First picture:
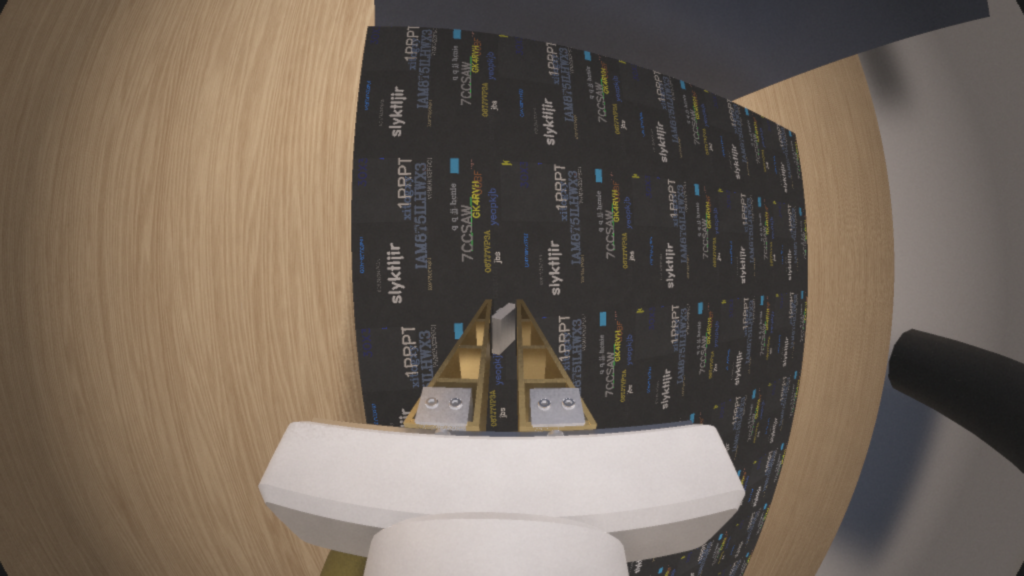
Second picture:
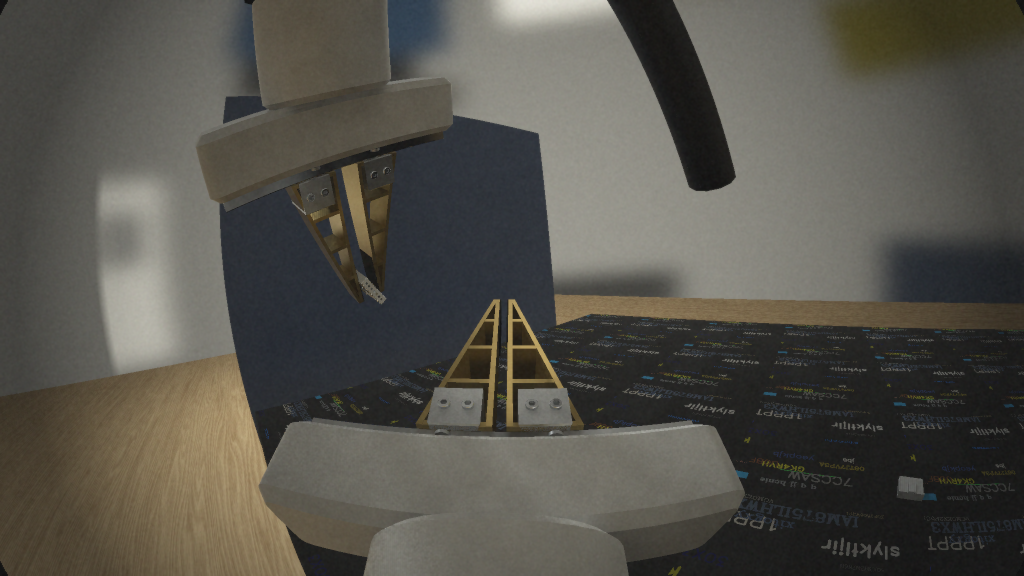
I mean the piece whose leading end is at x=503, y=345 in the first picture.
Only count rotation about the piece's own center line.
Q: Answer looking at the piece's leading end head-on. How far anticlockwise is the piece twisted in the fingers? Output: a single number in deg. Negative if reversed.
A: 23
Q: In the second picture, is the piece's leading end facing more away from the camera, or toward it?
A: toward
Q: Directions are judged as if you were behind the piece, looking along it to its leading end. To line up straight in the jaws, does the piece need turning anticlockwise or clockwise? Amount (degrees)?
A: 23° anticlockwise
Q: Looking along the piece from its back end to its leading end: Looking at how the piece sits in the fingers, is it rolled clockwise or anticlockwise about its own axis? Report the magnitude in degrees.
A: 23° clockwise
